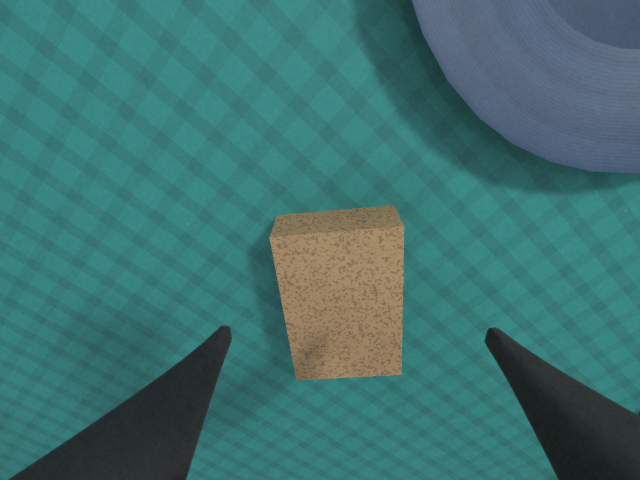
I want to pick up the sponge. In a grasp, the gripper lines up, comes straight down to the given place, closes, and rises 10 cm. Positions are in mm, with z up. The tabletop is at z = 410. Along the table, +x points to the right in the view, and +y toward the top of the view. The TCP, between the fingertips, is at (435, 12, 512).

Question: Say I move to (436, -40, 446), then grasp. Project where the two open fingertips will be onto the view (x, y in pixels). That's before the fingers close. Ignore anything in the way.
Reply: (274, 320) and (415, 321)

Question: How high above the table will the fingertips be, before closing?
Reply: 36 mm

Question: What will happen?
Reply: The fingers miss it, and close on air.
